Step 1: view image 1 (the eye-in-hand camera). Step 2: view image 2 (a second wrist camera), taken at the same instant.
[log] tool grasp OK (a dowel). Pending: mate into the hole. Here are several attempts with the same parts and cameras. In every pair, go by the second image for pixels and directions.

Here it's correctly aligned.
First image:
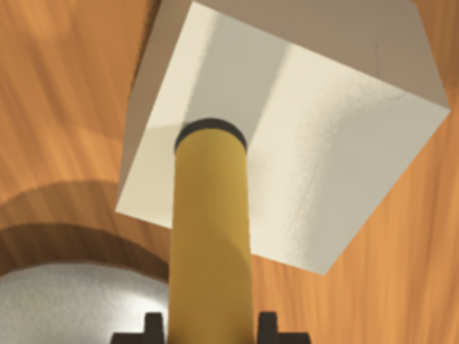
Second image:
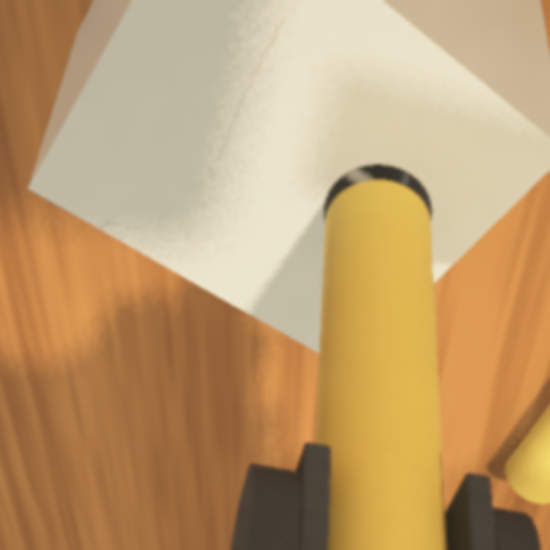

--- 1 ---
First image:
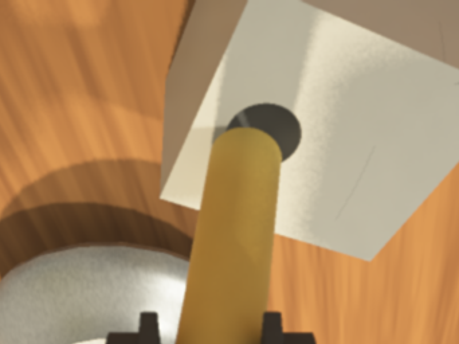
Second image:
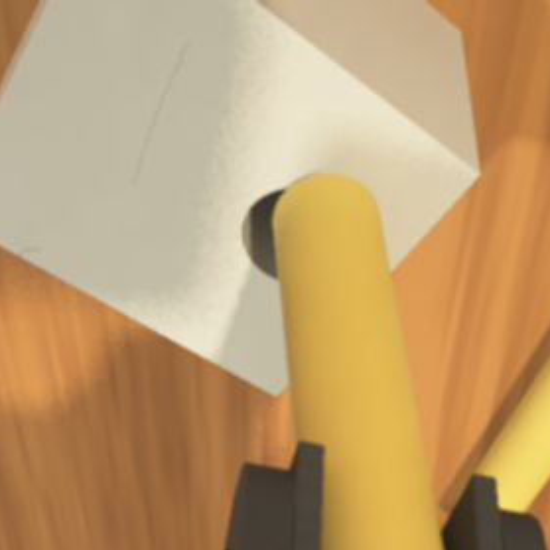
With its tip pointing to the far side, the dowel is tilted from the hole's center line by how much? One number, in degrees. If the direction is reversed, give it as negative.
-4

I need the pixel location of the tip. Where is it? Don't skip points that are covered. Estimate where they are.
(326,220)

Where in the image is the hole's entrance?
(296,237)

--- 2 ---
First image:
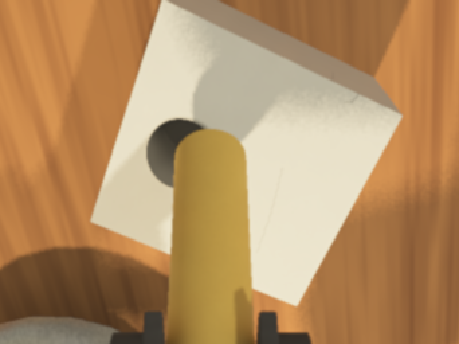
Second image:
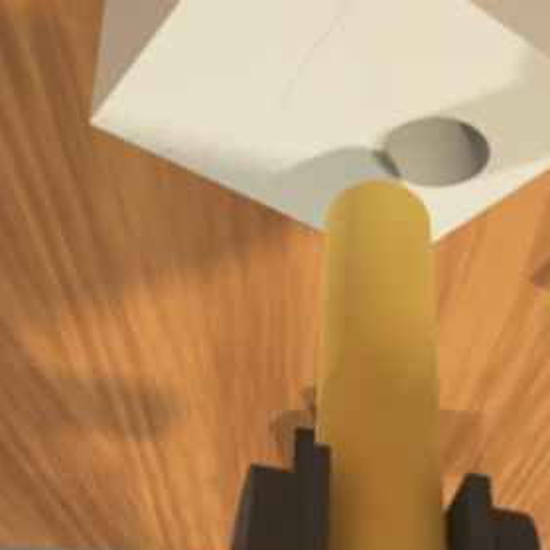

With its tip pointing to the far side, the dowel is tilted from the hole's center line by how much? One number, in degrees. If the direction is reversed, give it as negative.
+21

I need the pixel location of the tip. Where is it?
(377,227)

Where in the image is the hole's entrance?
(435,154)

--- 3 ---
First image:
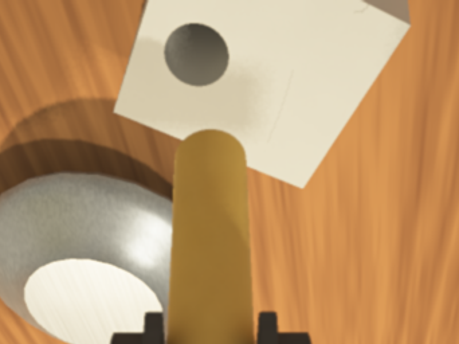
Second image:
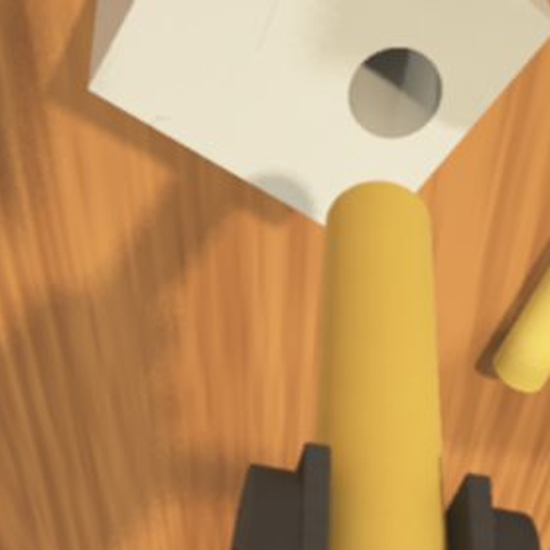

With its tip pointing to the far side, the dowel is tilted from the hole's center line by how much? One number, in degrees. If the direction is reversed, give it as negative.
+1

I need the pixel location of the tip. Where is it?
(377,227)

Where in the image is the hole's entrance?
(395,94)

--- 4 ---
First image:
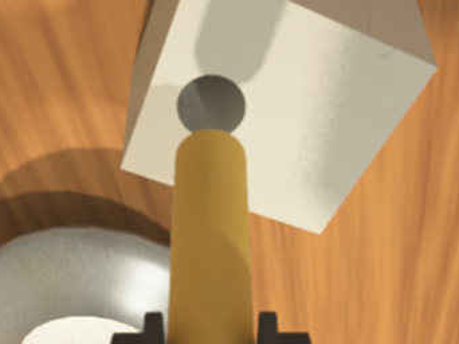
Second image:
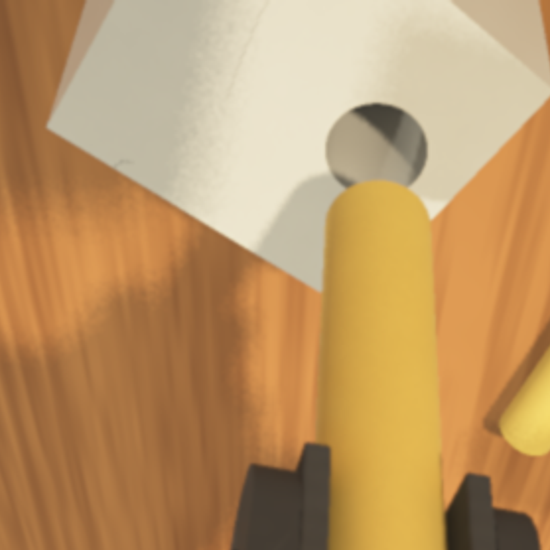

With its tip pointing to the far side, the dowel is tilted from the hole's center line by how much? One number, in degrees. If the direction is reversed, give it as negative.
0

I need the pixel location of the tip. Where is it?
(377,227)

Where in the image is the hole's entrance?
(376,152)
